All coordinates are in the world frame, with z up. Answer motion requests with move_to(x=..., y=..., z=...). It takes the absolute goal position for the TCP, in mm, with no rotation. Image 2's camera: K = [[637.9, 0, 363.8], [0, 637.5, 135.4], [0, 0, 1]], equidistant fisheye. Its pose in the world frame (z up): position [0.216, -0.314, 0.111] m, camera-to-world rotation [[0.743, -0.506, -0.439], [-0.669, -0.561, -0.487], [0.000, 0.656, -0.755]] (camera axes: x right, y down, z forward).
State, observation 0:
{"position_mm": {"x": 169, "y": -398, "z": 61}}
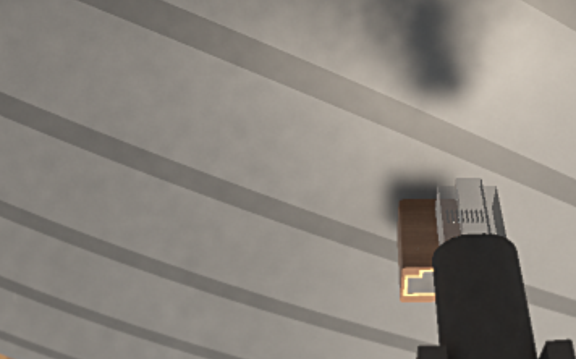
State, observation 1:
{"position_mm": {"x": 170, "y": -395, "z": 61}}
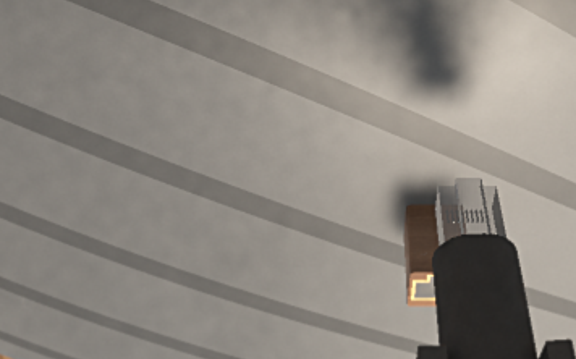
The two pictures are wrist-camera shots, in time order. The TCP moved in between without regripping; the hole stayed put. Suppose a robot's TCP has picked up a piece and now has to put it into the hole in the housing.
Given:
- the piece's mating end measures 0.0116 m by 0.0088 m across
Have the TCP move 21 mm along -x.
move_to(x=149, y=-395, z=61)
